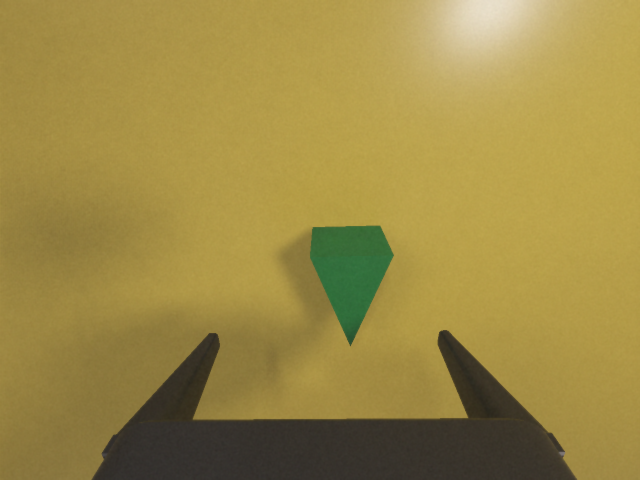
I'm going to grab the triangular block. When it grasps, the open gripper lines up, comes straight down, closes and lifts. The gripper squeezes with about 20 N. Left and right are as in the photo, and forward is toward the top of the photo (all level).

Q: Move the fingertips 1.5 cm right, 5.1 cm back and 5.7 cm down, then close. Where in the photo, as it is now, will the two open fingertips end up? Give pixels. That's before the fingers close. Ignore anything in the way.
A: [276, 338] and [418, 336]

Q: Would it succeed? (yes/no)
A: no
